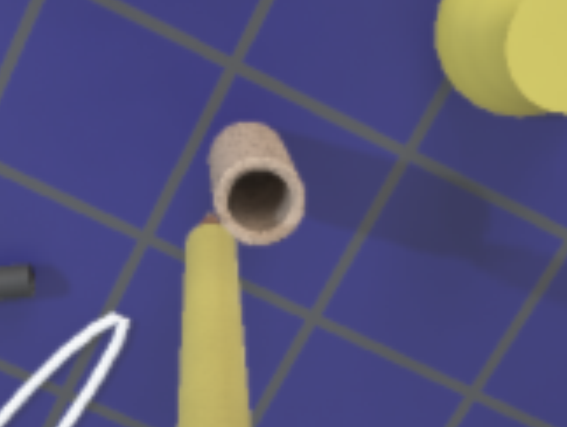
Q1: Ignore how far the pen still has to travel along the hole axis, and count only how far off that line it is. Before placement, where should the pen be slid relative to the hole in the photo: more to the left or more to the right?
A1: It should be slid more to the right.
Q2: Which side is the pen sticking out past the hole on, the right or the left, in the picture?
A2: left
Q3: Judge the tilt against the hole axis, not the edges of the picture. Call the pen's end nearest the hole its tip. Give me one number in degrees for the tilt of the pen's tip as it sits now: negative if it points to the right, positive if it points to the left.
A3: -2°
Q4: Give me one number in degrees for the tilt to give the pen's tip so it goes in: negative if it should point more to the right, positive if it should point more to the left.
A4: +2°
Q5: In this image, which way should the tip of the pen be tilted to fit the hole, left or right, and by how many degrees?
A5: Left, 2 degrees
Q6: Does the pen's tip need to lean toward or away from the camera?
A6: It needs to lean away from the camera.
